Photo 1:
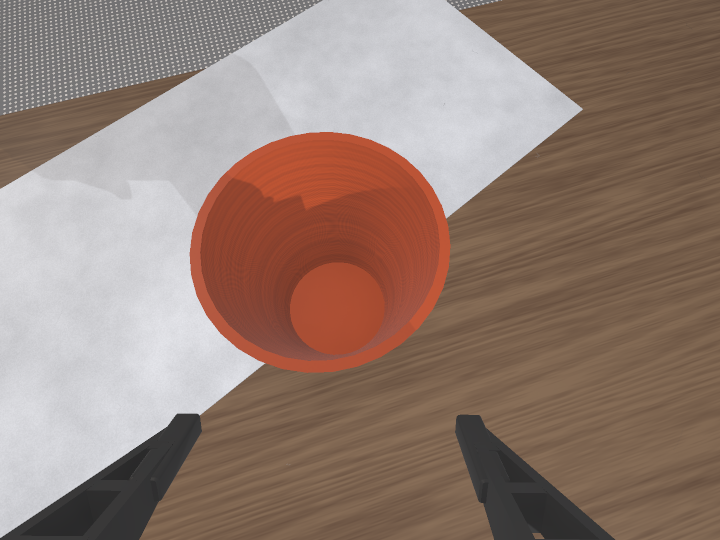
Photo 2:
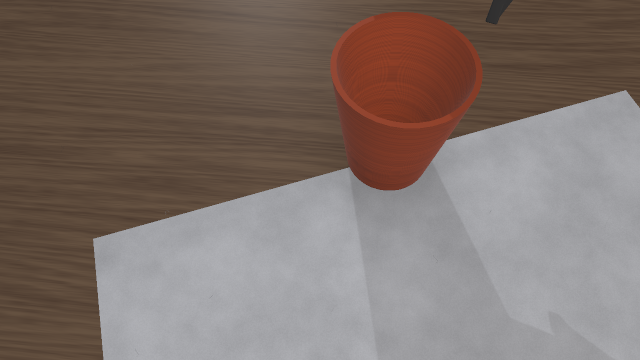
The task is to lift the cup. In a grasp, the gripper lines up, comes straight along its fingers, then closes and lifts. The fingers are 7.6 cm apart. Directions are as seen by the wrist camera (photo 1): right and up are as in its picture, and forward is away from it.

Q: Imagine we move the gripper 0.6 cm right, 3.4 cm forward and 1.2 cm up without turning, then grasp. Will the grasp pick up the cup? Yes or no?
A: No
